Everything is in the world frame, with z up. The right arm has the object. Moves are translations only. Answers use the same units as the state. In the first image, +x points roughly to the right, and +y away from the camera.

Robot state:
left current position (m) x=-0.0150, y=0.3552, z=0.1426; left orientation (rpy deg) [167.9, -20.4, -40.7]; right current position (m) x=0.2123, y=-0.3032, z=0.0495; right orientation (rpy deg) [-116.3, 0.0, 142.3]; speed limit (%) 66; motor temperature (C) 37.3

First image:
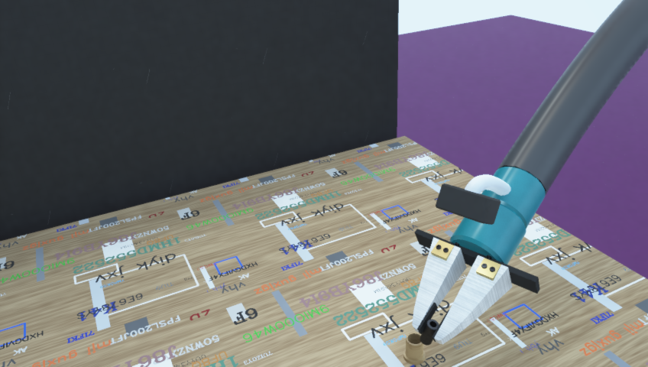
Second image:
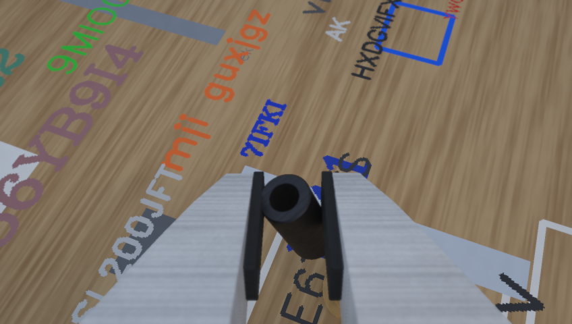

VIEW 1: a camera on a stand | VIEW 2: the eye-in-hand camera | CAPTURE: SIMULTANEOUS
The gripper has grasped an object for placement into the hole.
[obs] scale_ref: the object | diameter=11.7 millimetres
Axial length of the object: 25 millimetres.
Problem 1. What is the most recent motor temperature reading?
37.3 C
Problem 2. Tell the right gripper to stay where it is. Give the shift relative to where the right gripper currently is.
x=0.0000, y=0.0000, z=0.0000
